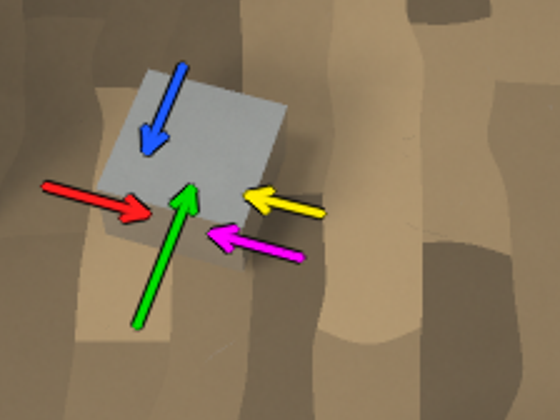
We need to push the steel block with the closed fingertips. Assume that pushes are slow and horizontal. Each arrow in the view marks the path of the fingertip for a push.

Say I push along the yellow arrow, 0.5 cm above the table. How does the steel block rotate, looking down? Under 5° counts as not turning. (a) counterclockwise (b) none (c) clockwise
b
